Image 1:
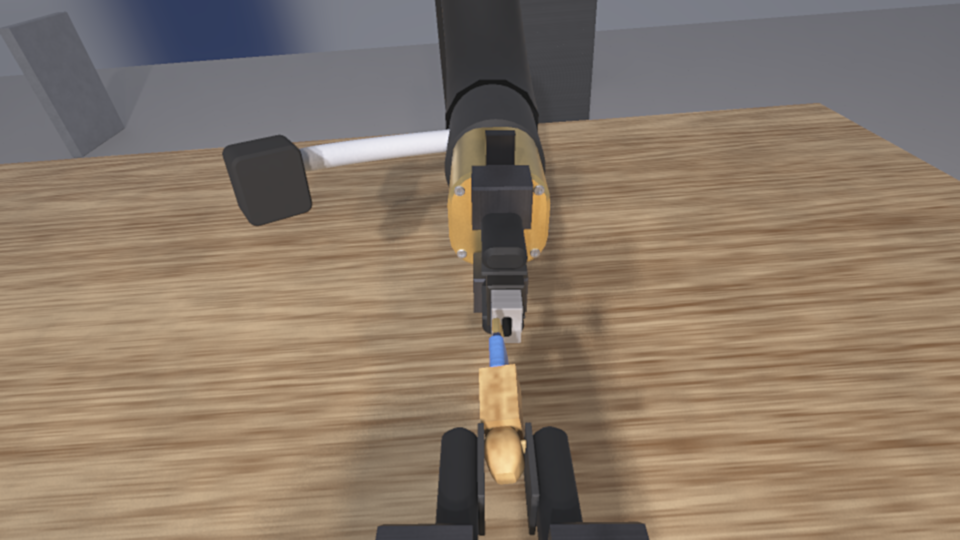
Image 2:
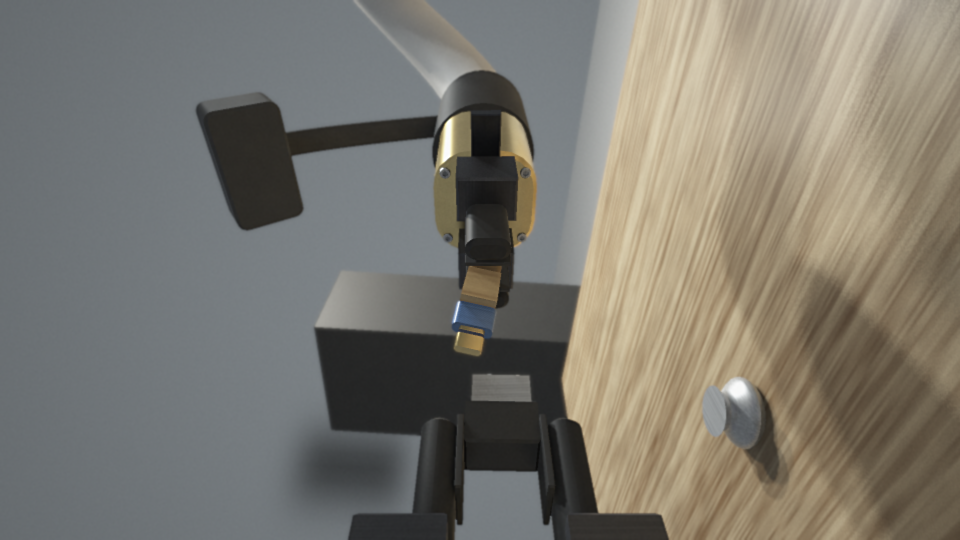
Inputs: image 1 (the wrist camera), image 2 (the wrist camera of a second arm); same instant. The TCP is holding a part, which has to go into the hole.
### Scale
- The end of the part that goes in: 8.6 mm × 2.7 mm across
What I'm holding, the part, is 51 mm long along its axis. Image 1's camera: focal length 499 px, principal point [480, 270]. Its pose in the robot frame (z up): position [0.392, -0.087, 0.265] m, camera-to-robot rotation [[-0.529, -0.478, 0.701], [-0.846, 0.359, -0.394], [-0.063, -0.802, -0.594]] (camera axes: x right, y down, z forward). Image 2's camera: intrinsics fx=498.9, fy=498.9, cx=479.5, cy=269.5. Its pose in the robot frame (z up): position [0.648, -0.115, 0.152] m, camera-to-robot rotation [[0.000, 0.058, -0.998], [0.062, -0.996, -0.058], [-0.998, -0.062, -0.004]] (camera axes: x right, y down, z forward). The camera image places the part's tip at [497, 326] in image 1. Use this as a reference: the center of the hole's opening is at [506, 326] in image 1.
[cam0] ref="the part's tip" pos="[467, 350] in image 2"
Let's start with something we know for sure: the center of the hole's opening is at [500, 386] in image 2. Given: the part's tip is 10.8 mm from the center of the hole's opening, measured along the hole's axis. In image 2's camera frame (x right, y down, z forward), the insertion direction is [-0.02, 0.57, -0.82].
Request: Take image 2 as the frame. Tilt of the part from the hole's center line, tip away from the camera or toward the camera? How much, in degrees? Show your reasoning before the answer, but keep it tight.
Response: Tip at [467, 350]
30 mm back along its center line: [479, 293]
If it were straight, that would be at [471, 292]
The difference has a component of 0.5 px away from the camera
At about 2.2 px/mm, that's 0.5 / 2.2 = 0.2 mm
Its rear end leans asin(0.2 / 30) = 0° that way
Answer: 0°
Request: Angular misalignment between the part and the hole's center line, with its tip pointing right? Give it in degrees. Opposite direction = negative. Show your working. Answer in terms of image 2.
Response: Tip at [467, 350]
30 mm back along its center line: [479, 293]
If it were straight, that would be at [471, 292]
The difference has a component of 8.8 px right
At about 2.78 px/mm, that's 8.8 / 2.78 = 3.2 mm
Its rear end leans asin(3.2 / 30) = 6° that way, so its tip points left
Answer: -6
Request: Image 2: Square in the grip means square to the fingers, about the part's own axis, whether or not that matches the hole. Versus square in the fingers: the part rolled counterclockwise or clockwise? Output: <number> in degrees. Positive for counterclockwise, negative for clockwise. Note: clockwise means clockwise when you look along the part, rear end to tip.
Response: 10
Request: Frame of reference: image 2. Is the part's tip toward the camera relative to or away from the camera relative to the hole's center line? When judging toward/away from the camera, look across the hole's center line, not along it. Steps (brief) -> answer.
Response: Image 2: tip at [467, 350], hole at [500, 386]
Image 1: tip at [497, 326], hole at [506, 326]
Let g be the gap along the axis, d the offset away from image 2's camera, and s the offset to the right in image 2
s ≈ -10.3 mm
In image 2 it looks 10.8 mm out along the axis: 0.74 g - 0.67 d - 0.03 s = 10.8
In image 1 it looks -3.0 mm across the axis (right is positive): 1.0 d - 0.06 s = -3.0
Solving: g = 10.9 mm, d = -3.6 mm
Answer: toward
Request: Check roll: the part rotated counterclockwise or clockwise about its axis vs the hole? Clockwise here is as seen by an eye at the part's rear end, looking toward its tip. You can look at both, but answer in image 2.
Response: counterclockwise
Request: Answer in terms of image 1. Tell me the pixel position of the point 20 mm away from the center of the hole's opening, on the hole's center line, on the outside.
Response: [509, 369]
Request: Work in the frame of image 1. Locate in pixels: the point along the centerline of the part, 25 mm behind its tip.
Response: [500, 391]
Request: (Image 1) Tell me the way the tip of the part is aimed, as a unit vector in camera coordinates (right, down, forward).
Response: [-0.01, -0.67, 0.74]
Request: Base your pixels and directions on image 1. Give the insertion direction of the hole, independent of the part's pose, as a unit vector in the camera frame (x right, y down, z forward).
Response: [0.00, -0.59, 0.81]
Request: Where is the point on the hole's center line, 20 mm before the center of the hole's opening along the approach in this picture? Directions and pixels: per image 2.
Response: [499, 340]
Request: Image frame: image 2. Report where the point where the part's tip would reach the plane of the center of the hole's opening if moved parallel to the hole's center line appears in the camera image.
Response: [465, 376]
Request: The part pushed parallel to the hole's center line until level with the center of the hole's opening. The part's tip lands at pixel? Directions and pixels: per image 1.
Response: [496, 304]
